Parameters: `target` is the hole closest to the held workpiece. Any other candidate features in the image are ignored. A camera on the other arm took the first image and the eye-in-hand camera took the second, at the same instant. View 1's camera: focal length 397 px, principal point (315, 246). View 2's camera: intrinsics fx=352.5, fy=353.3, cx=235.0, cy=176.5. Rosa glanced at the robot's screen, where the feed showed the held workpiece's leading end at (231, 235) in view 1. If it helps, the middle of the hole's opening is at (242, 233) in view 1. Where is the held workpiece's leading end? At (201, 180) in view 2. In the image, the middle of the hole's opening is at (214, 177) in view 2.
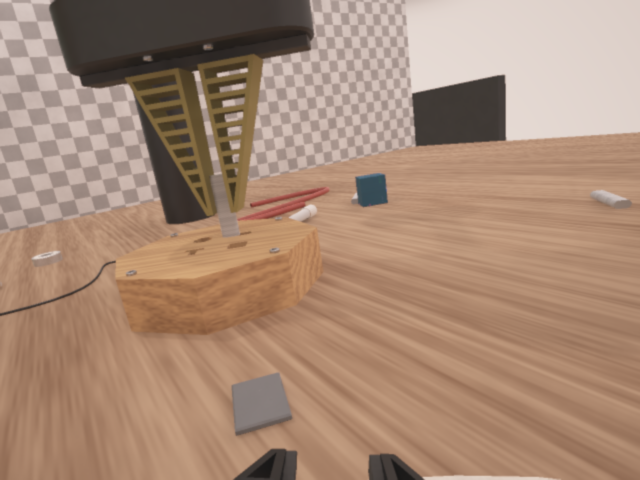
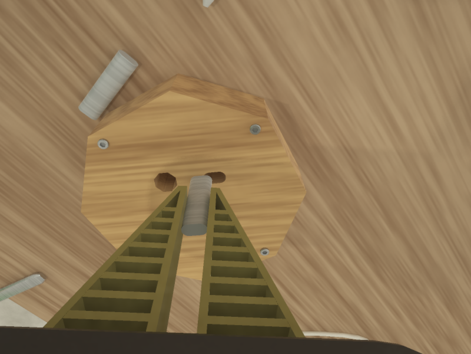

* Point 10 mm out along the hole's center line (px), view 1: (239, 218)
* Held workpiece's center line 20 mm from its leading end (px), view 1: (225, 205)
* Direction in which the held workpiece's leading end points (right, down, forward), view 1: [0.14, 0.95, 0.28]
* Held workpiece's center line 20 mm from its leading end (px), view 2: (198, 203)
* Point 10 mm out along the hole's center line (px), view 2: (213, 188)
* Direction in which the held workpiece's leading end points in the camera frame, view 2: [-0.01, -0.52, 0.85]
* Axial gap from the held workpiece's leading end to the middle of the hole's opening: 0.01 cm
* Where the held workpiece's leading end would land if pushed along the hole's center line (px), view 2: (201, 180)
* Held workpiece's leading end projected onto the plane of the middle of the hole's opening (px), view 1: (231, 235)

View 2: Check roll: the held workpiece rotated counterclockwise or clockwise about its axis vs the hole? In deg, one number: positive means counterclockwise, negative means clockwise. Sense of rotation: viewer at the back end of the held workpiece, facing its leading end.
-1

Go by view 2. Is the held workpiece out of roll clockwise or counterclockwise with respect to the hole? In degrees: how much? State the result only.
1° clockwise

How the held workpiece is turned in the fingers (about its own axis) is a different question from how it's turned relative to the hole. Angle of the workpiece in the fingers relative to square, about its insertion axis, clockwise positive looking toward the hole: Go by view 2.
-9°

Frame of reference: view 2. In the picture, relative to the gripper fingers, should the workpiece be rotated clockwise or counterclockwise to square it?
It should be rotated clockwise.

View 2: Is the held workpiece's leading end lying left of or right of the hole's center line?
Left

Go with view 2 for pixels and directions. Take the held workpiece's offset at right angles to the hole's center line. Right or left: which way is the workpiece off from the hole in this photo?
It's off to the left.

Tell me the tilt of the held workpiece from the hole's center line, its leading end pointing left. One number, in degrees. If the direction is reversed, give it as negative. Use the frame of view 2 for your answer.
0

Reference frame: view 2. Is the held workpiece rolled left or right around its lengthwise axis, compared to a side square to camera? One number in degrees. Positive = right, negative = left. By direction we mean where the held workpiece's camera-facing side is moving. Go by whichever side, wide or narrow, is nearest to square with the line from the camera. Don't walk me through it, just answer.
-15

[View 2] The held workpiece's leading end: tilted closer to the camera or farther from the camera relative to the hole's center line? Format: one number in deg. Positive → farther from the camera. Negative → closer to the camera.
0

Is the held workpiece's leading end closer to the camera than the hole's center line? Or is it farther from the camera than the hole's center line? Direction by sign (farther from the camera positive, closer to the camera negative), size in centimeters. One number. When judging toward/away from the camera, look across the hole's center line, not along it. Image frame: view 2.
0.27

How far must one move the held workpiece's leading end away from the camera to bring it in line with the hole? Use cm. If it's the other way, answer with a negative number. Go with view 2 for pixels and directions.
-0.27
